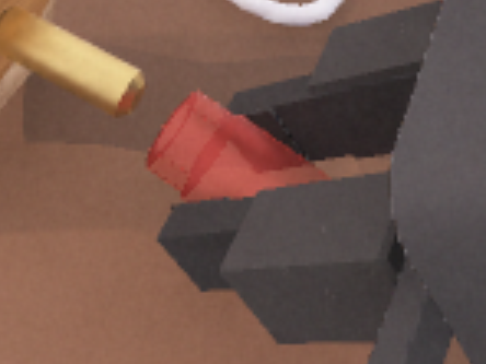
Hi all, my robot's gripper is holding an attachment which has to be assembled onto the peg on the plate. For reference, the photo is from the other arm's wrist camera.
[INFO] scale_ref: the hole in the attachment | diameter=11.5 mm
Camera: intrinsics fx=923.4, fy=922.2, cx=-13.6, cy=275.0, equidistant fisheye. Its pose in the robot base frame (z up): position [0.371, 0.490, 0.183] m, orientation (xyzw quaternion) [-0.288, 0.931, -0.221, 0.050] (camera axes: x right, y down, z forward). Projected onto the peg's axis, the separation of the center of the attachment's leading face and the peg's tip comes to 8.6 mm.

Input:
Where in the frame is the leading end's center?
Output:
(172, 129)
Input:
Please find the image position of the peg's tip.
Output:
(137, 99)
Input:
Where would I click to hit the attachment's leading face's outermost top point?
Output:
(197, 90)
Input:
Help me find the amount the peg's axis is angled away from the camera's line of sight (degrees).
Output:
80
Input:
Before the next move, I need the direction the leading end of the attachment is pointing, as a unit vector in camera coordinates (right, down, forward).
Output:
[-0.77, -0.59, 0.25]
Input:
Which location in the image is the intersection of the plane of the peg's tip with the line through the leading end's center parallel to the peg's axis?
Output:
(134, 108)
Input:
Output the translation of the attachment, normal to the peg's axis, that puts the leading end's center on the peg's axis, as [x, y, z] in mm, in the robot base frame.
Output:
[0.0, 0.1, 3.1]
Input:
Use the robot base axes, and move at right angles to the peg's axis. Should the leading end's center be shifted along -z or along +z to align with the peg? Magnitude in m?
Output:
0.003 m +z
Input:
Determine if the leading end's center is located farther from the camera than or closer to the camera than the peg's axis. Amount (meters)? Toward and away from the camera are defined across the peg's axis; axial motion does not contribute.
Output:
Hard to tell from this view: probably between 0.009 m closer and 0.007 m farther. A closer look or another angle would help.
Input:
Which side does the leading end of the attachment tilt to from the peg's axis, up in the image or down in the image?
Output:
up
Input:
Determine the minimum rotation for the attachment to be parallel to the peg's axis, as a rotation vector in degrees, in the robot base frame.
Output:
[0, 0, 6]
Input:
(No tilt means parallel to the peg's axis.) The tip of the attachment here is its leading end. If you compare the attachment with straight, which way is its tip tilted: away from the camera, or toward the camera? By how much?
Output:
Away from the camera, 3 degrees
